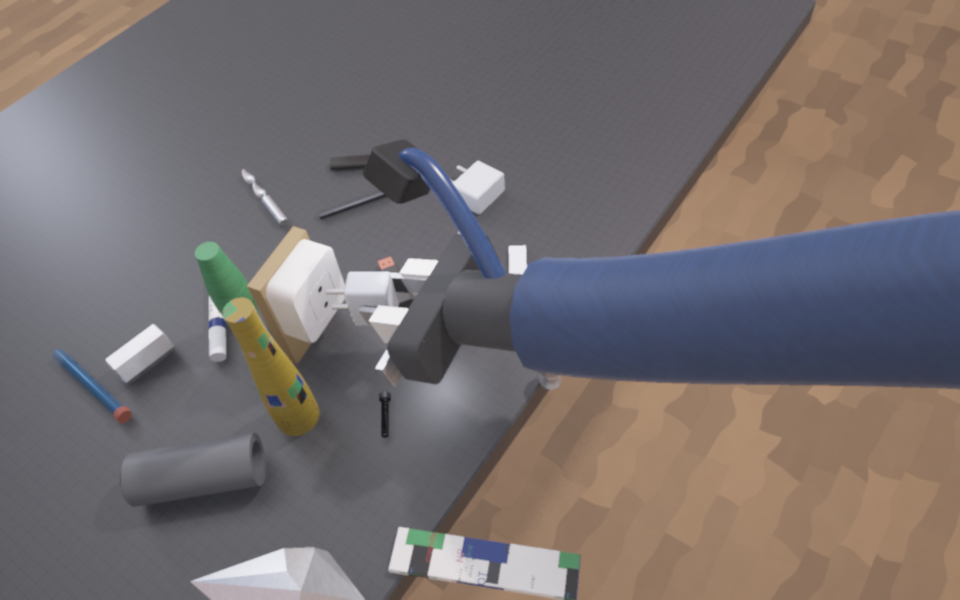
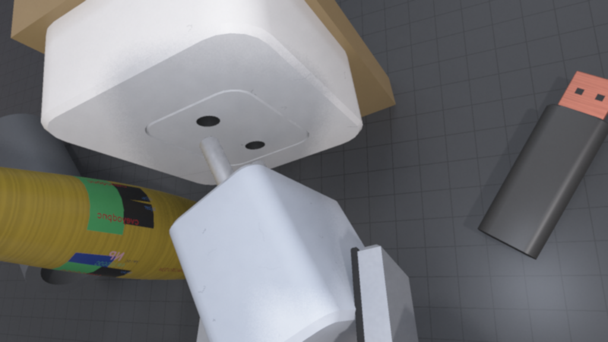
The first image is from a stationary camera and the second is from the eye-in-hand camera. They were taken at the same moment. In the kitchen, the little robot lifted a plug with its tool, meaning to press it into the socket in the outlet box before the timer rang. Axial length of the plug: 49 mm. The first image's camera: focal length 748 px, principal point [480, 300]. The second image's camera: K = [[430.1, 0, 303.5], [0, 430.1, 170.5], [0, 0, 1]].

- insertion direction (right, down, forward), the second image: [-0.16, -0.93, 0.34]
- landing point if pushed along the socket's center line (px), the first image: [322, 297]
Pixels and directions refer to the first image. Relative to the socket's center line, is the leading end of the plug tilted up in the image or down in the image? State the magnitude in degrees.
down, 18°
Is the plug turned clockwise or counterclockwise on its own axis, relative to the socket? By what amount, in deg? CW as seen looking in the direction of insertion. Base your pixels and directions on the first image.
0°
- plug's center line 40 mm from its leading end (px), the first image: [381, 299]
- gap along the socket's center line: 5 mm
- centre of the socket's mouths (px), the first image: [323, 297]
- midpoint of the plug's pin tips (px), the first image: [328, 299]
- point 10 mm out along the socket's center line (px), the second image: [237, 172]
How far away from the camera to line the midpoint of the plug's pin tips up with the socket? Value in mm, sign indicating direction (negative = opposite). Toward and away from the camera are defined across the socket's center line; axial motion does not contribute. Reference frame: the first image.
0
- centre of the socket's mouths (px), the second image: [233, 134]
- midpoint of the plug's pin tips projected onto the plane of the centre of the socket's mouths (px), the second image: [231, 134]
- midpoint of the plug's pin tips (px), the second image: [233, 153]
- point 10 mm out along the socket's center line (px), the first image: [334, 300]
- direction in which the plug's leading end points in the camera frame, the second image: [-0.45, -0.76, 0.47]
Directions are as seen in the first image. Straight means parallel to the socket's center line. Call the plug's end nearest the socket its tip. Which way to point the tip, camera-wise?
Away from the camera.
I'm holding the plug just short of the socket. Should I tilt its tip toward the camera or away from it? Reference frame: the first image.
Away from the camera.
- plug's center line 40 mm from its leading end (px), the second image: [309, 304]
